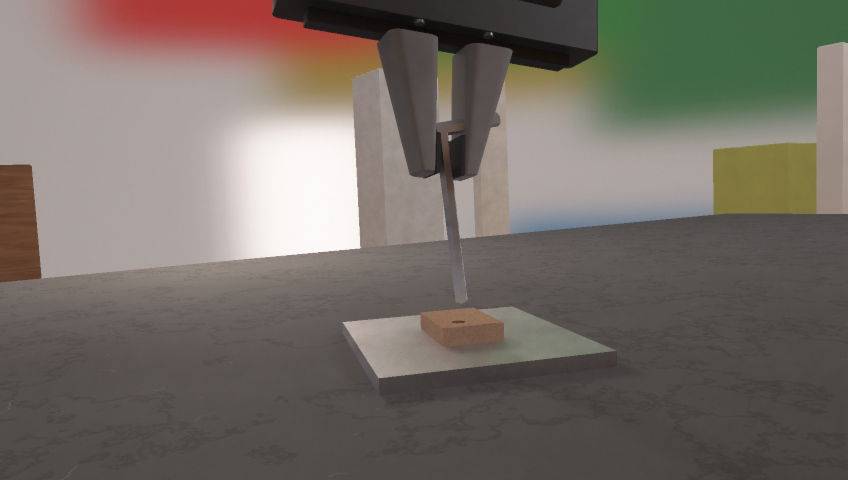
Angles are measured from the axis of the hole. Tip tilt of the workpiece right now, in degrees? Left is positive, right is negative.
-4.4°
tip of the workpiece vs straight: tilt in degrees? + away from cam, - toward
+12.2°
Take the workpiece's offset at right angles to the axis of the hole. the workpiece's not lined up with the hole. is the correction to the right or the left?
to the left
